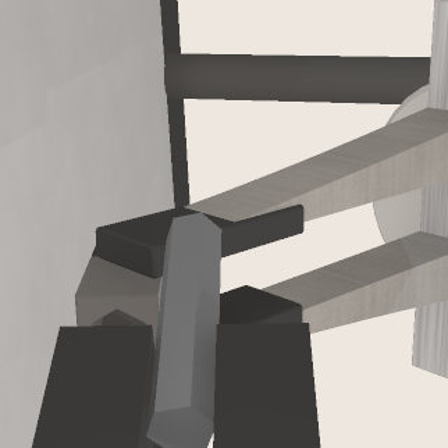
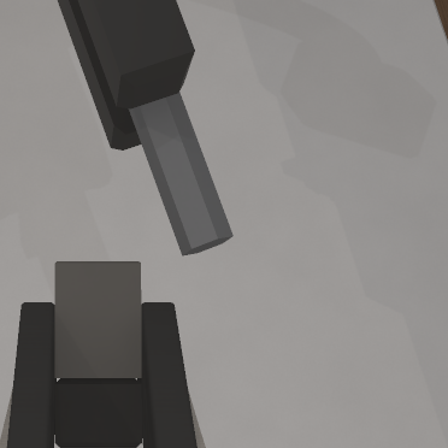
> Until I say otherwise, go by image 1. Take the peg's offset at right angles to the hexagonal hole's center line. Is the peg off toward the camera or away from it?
toward
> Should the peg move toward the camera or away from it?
away
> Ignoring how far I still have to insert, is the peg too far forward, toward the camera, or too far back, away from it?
It's too far forward.
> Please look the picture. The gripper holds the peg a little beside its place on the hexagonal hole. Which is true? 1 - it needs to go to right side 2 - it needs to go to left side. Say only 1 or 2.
2
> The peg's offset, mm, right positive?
10 mm
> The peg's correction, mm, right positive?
-10 mm
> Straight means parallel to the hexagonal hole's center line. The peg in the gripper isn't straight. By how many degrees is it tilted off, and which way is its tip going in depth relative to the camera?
19°, tip toward the camera
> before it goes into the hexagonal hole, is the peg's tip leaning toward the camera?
yes
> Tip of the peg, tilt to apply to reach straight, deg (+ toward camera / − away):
-19°
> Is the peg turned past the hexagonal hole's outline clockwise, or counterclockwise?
clockwise
